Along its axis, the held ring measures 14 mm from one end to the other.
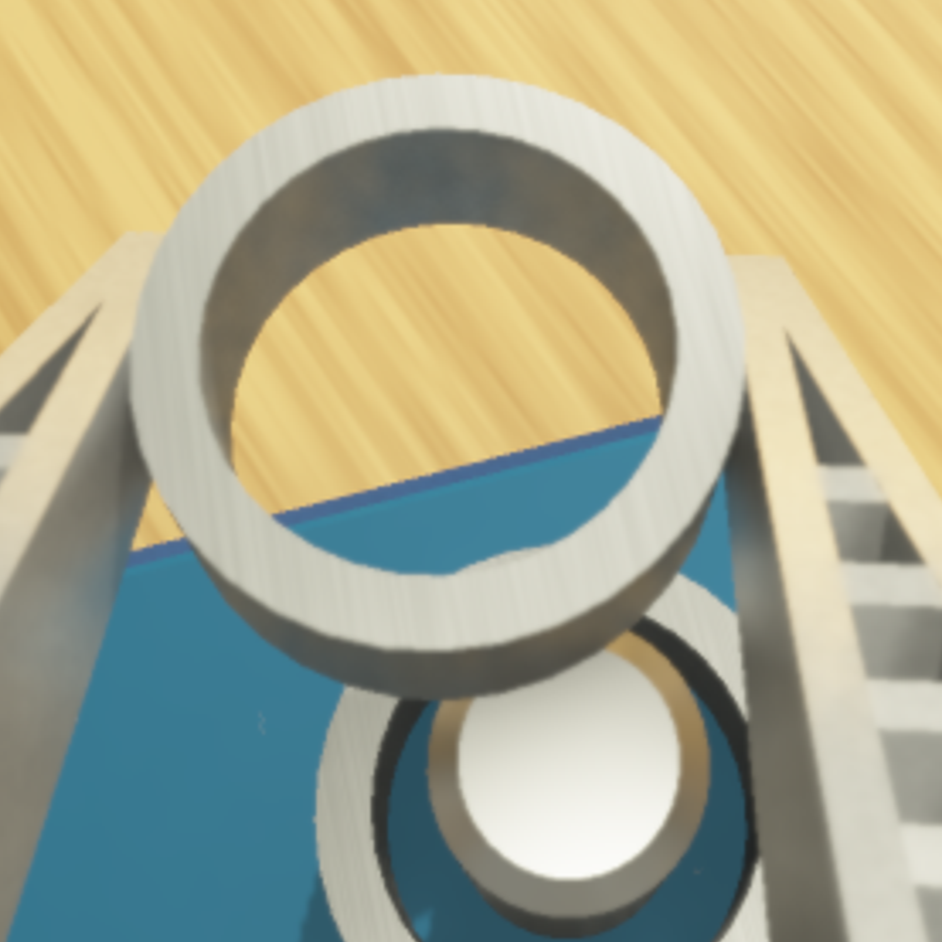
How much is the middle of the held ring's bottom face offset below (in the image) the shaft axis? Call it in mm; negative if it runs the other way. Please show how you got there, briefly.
Bottom at (447, 416), shaft at (568, 756)
Gap along the axis ≈ 0.9 mm
Pushed straight on, it lands at (448, 421)
Its miss has a component of 335.1 px toward the top of the picture
Scale that way ≈ 16.02 px/mm
Offset = 335.1 / 16.02 = 20.9 mm
So: -20.9
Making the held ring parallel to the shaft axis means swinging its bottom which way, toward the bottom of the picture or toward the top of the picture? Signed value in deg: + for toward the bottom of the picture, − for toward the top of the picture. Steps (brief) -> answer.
Bottom at (447, 416)
10 mm back along its center line: (441, 359)
If it were straight, that would be at (437, 365)
The difference has a component of 6.0 px toward the top of the picture
At about 15.75 px/mm, that's 6.0 / 15.75 = 0.4 mm
Its top leans asin(0.4 / 10) = 2° that way, so its bottom points toward the bottom of the picture
So: -2
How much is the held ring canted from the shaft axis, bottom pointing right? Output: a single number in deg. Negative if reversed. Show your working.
Bottom at (447, 416)
10 mm back along its center line: (441, 359)
If it were straight, that would be at (437, 365)
The difference has a component of 3.7 px right
At about 16.49 px/mm, that's 3.7 / 16.49 = 0.2 mm
Its top leans asin(0.2 / 10) = 1° that way, so its bottom points left
So: -1
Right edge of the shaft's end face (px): (678, 756)
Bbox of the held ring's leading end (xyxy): [171, 175, 718, 700]
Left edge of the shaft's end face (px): (458, 756)
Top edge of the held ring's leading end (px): (455, 174)
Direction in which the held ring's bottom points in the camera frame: [-0.02, 0.51, 0.86]
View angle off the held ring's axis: 20 deg
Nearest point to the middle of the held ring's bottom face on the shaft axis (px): (568, 754)
